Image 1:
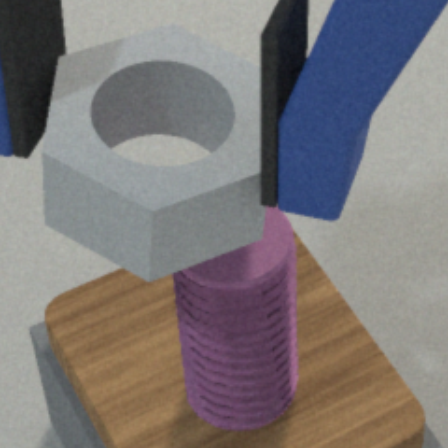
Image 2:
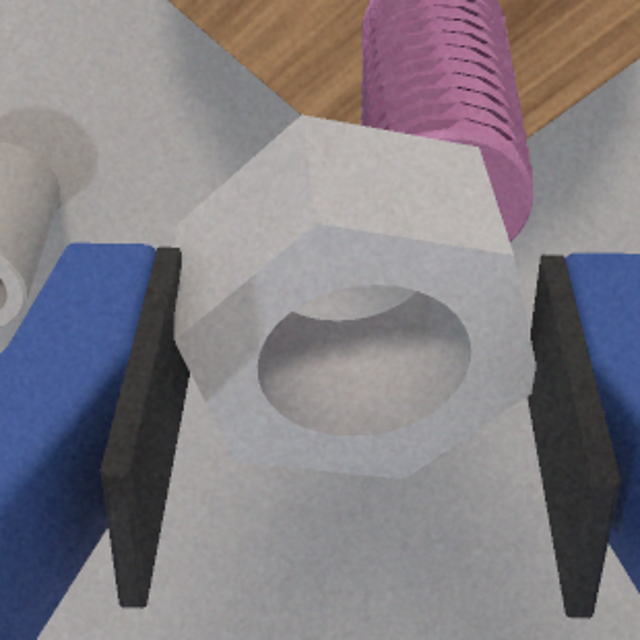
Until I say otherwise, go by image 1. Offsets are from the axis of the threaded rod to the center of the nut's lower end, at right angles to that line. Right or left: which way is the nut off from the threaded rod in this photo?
It's off to the left.
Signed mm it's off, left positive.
10.4 mm
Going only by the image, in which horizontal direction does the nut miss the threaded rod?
Leftward
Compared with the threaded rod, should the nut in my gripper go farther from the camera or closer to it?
It should go closer to the camera.
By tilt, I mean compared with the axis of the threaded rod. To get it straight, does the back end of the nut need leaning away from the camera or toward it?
Away from the camera
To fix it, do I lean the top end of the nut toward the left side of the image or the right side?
Left side
